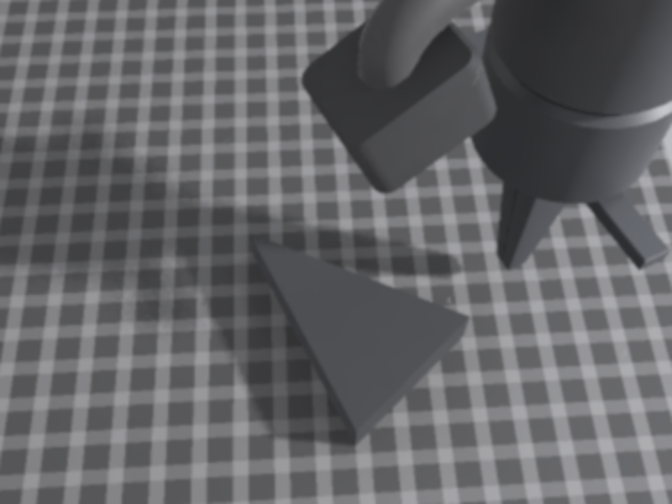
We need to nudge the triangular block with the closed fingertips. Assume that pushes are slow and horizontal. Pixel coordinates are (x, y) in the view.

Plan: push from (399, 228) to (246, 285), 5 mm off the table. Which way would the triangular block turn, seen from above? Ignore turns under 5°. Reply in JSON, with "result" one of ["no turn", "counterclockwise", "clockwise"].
{"result": "counterclockwise"}
